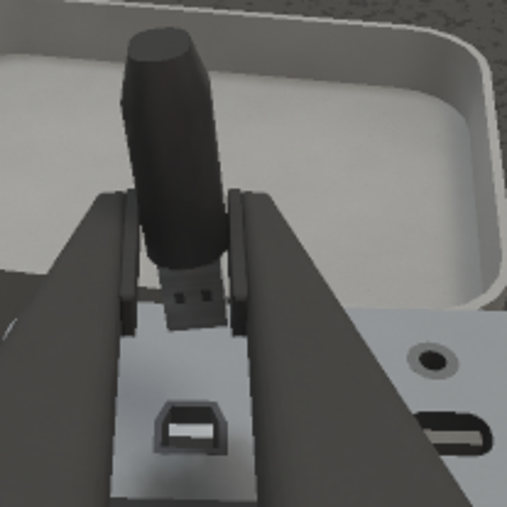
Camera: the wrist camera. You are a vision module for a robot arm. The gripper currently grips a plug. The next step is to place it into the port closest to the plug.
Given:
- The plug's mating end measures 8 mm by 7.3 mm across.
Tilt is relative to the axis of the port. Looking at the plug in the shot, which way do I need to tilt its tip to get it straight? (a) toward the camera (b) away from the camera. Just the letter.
b
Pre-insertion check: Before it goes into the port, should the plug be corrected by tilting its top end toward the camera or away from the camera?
Its top end should be tilted 4° toward the camera.
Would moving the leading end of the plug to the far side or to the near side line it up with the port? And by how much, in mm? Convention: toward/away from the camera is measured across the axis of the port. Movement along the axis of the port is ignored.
2.5 mm to the near side
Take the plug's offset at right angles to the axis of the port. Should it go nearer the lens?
Yes
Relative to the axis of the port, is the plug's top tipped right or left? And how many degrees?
7° left
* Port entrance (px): (190, 426)
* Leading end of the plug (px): (197, 312)
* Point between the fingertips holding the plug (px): (183, 208)
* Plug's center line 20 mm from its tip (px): (179, 189)
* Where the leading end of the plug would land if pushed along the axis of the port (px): (196, 413)
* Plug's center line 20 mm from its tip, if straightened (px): (199, 194)
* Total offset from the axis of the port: 2.6 mm
